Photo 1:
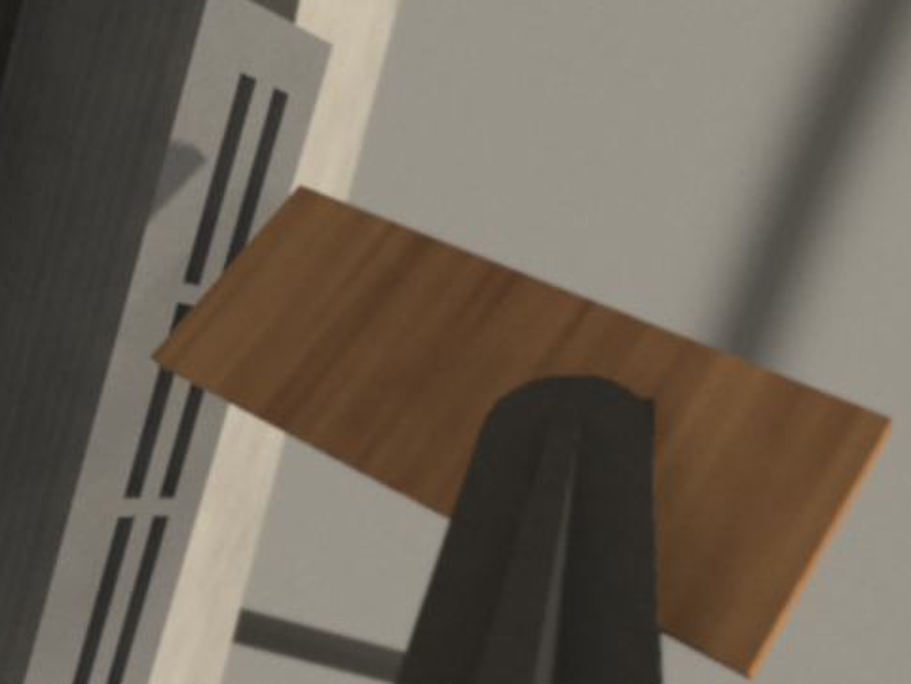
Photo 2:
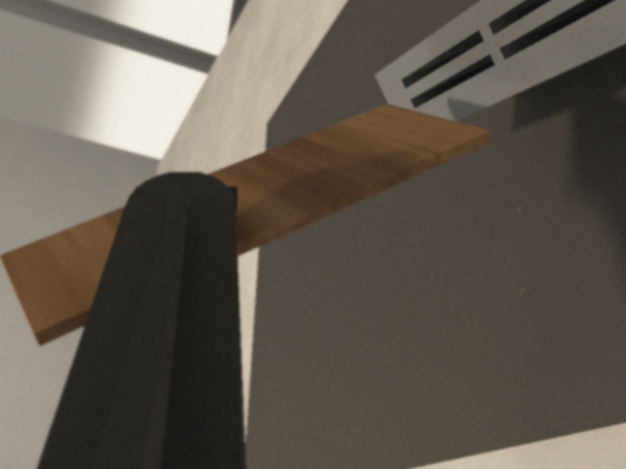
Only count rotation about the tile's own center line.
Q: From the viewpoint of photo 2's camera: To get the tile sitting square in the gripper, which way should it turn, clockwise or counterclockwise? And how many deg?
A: 19.9° clockwise
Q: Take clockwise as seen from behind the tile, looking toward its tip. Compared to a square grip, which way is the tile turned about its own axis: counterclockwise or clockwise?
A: counterclockwise
